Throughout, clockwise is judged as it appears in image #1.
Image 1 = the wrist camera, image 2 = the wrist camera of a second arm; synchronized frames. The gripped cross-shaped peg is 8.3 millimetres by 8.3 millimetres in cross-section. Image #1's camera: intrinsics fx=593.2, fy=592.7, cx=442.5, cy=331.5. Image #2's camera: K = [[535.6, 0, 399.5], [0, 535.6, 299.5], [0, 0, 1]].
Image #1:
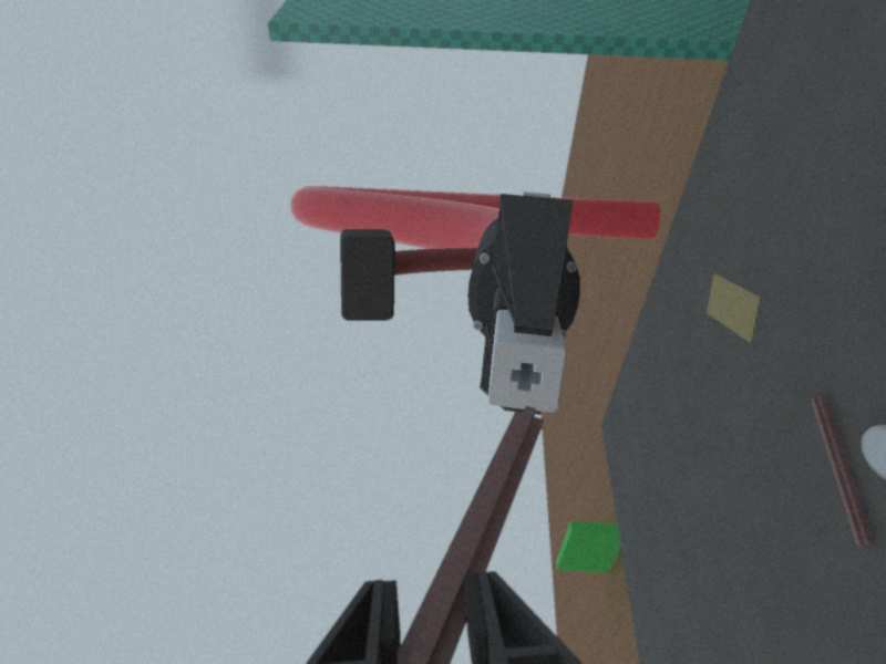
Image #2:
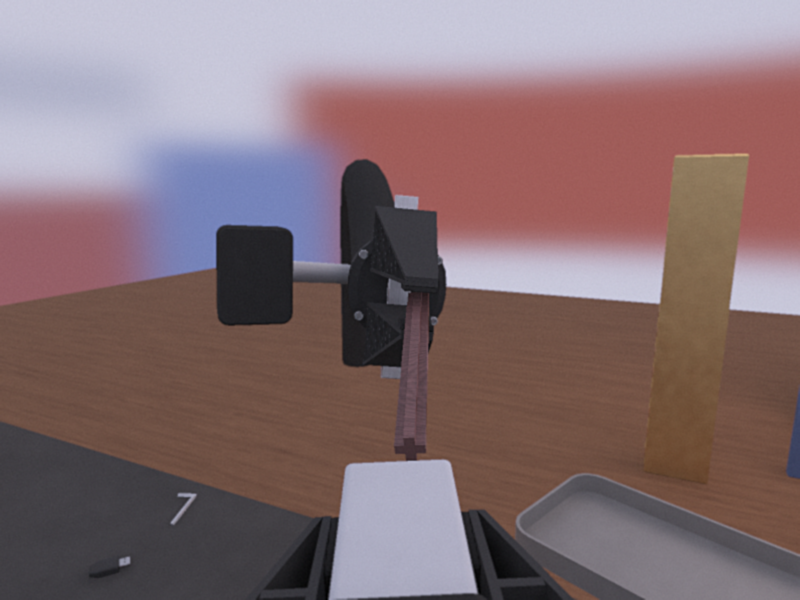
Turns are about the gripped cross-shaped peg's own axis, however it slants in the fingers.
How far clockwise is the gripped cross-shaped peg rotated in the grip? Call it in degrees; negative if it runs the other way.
9
